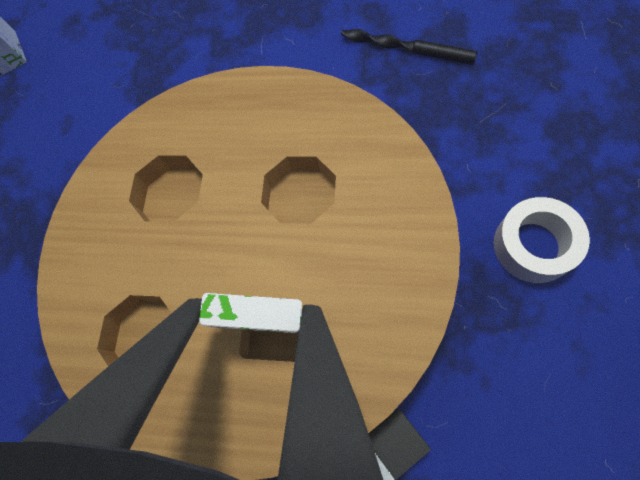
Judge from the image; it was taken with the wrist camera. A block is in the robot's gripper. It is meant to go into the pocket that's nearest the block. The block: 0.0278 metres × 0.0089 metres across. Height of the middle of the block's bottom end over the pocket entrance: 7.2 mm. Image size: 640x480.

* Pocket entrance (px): (284, 343)
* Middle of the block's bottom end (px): (256, 316)
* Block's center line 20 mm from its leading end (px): (251, 312)
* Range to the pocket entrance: 15.2 cm
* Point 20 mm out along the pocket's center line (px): (271, 336)
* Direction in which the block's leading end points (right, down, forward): [-0.08, 0.22, 0.97]
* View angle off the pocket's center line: 13 degrees
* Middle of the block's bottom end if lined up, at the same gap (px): (280, 340)
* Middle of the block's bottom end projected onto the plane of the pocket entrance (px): (261, 319)
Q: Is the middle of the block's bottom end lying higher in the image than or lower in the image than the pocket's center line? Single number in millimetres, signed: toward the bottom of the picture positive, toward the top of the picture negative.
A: -7.9
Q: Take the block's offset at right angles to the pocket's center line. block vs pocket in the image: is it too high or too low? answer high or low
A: high
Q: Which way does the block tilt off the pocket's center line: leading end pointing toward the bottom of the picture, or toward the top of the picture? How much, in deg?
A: Up, 6 degrees
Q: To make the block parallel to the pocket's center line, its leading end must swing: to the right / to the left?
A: Right
